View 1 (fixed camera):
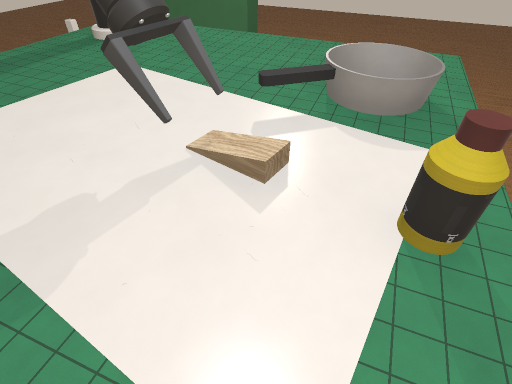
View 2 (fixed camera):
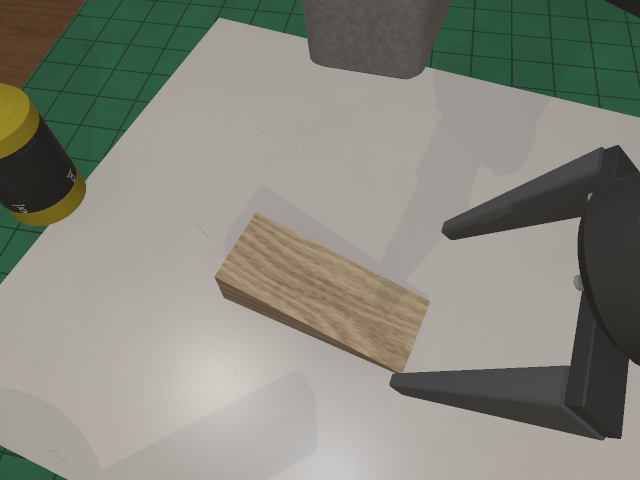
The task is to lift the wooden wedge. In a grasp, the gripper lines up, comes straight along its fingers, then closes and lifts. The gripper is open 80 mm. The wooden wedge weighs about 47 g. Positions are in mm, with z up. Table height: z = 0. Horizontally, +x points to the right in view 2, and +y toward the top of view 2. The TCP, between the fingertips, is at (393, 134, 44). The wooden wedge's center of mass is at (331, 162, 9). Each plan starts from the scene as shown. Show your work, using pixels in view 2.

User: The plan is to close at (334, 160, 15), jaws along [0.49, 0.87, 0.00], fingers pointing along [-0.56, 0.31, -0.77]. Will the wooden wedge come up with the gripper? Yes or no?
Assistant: Open fingertips: (269, 341) and (339, 229)
Their height above the table: 15 mm
Way in: clear.
The fingers overlap it by 5 mm from their tips.
Width at the pads: 46 mm
Once gripped, the pads press on it head-on.
Weight: about 47 g
Center of mass: (302, 284)
The pads can hold that.
Answer: Yes

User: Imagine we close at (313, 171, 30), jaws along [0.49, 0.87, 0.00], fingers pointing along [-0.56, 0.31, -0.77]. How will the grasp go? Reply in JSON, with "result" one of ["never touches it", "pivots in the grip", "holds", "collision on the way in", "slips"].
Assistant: Open fingertips: (225, 311) and (303, 200)
Their height above the table: 30 mm
Way in: clear.
Between the pads: nothing. They close 5 mm short of it.
Answer: {"result": "never touches it"}
